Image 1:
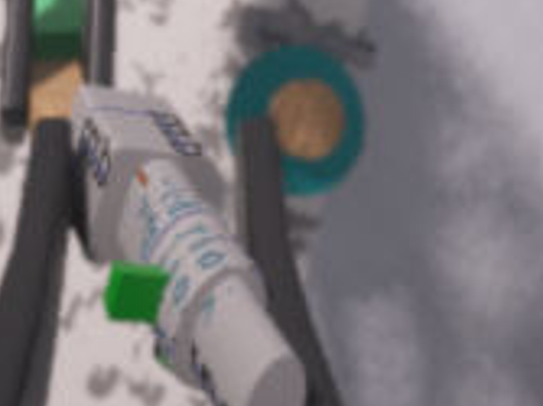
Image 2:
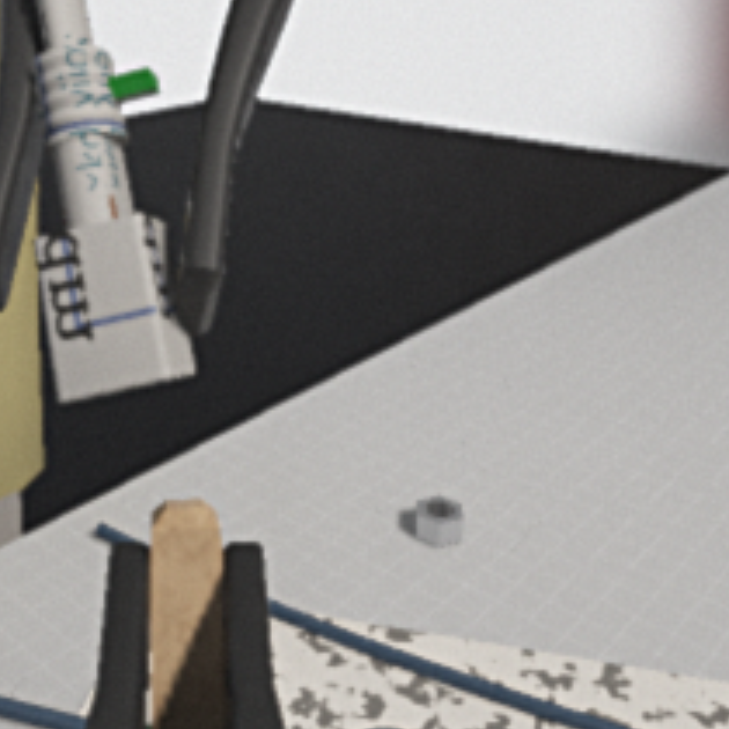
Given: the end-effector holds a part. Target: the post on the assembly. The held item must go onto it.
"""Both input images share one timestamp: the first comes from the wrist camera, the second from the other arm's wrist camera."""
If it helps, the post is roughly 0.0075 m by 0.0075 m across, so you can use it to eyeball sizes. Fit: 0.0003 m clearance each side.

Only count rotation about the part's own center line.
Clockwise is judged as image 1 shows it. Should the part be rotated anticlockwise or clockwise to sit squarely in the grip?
anticlockwise
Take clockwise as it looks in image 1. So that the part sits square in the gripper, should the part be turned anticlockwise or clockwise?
anticlockwise
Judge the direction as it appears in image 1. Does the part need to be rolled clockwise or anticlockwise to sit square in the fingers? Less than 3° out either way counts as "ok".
anticlockwise
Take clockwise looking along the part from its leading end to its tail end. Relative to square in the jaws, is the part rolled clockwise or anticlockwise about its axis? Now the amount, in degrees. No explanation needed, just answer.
anticlockwise, 16°
